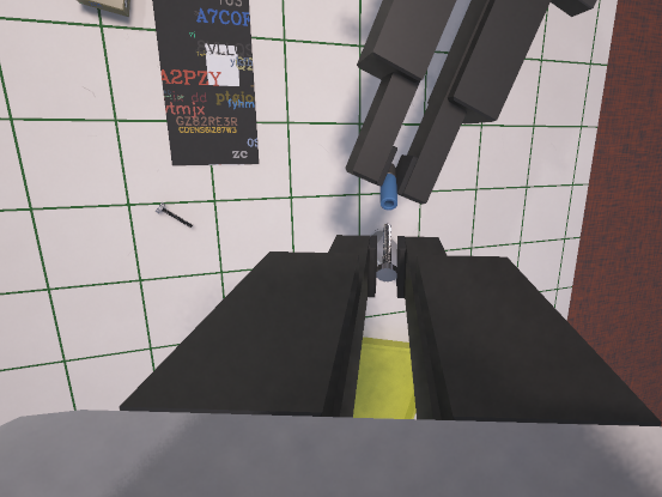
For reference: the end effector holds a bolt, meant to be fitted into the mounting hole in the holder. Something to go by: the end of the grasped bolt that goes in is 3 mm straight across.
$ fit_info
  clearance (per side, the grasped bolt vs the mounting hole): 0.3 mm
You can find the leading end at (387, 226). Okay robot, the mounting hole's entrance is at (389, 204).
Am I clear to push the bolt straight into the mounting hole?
Not yet. Swing the bolt's tail end 2° right, pivoting on its leading end. Move the bolt 1 mm right and 4 mm farther from the camera. Then push it straight in.

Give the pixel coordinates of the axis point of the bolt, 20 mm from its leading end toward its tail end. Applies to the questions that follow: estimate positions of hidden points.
(386, 268)

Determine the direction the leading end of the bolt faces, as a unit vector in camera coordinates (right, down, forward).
[0.03, -0.74, 0.67]

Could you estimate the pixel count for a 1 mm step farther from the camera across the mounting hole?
1.9

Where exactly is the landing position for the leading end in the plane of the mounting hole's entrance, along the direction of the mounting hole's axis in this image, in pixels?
(386, 196)

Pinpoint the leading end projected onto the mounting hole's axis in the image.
(390, 234)

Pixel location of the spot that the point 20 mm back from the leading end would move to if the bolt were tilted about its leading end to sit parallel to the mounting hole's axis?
(389, 268)
